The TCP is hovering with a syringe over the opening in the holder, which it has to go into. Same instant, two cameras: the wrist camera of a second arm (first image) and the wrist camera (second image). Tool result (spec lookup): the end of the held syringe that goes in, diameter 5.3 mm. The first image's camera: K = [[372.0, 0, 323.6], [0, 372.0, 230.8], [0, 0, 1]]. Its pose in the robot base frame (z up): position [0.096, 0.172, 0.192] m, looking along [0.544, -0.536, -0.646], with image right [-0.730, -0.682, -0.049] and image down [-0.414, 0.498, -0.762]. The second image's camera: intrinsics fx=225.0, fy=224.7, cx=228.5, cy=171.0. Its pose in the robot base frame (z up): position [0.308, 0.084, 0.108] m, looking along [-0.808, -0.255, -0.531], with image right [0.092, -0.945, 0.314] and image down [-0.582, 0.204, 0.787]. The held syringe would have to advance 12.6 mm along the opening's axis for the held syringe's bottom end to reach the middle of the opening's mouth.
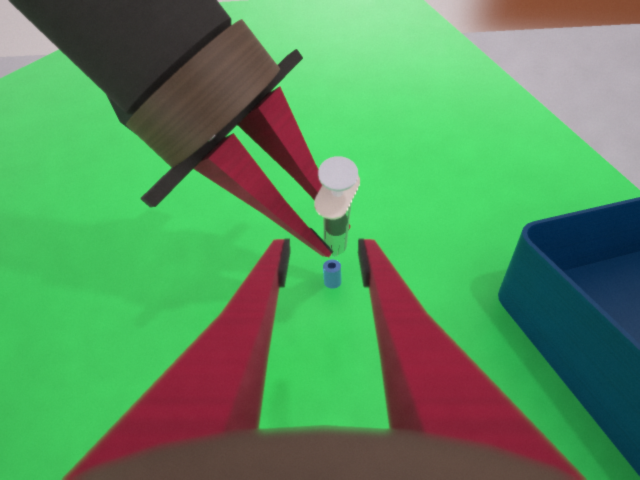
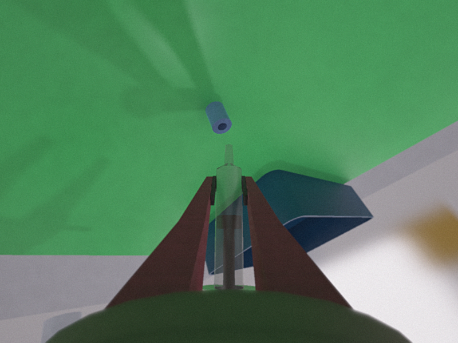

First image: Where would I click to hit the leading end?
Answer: (335, 253)

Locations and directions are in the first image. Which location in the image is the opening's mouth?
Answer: (331, 265)

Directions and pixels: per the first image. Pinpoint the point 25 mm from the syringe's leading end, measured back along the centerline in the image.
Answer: (335, 237)

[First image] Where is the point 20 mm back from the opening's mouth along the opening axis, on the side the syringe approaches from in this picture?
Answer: (330, 243)

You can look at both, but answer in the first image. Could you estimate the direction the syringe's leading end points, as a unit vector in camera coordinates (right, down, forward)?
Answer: [0.01, 0.43, 0.90]

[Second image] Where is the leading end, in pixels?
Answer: (229, 145)

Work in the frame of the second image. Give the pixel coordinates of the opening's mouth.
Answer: (222, 126)

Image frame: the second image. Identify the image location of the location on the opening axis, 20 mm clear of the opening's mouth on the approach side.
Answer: (233, 151)

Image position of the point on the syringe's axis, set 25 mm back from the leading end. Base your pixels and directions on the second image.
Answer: (229, 188)

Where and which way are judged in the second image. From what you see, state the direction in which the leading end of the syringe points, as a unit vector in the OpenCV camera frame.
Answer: [0.00, -0.95, 0.31]

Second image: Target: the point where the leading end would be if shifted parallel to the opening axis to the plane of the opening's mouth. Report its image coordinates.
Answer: (222, 130)

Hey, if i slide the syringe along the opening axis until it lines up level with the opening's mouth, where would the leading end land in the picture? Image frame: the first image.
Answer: (335, 267)

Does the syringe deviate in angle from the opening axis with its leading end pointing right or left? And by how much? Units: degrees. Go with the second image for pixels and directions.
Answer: Right, 21 degrees

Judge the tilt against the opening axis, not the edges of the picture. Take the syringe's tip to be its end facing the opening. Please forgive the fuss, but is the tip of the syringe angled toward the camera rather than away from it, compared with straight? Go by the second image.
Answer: Yes

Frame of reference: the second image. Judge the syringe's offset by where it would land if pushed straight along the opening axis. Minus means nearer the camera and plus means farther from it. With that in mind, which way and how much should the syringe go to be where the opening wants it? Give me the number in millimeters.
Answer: -2.9 mm

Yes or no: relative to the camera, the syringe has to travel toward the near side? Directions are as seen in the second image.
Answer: Yes

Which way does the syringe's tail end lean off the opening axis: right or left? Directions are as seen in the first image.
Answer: Right

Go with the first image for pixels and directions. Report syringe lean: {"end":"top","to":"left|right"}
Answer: {"end":"top","to":"right"}

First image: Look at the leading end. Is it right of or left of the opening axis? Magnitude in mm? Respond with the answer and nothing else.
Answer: Right, 2.4 mm

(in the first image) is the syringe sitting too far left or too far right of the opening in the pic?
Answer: too far right
